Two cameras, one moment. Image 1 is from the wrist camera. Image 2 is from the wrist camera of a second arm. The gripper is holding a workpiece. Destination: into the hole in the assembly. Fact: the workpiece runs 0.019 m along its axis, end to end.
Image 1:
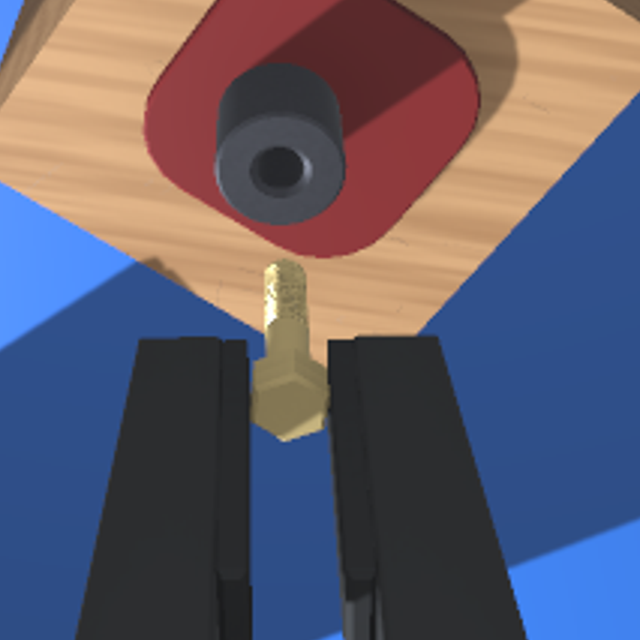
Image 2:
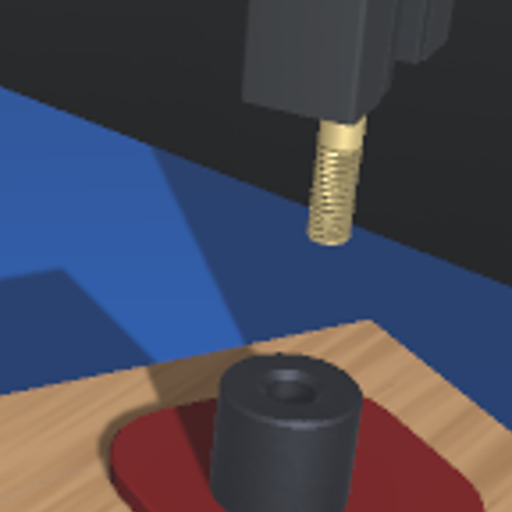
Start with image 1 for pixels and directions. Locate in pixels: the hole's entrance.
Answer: (280, 171)
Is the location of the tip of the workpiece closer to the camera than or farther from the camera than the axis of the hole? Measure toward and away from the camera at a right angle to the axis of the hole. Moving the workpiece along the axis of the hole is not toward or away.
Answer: farther
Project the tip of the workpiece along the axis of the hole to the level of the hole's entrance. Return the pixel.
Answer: (281, 185)
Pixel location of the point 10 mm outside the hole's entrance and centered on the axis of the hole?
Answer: (282, 224)
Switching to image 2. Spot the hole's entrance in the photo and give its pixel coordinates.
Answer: (291, 386)
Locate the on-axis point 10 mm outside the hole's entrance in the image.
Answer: (303, 293)
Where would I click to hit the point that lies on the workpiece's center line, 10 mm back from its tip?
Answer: (341, 132)
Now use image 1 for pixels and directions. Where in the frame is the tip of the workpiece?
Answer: (284, 275)
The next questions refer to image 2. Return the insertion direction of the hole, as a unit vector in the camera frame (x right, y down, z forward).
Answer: [-0.06, 0.86, 0.51]
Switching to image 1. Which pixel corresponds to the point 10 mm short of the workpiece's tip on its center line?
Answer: (287, 341)
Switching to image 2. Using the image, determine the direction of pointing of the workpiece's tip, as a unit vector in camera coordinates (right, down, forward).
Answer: [-0.06, 0.86, 0.51]
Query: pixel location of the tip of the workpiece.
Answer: (328, 235)
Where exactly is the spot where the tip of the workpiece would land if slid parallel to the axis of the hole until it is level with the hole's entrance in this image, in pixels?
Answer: (307, 390)
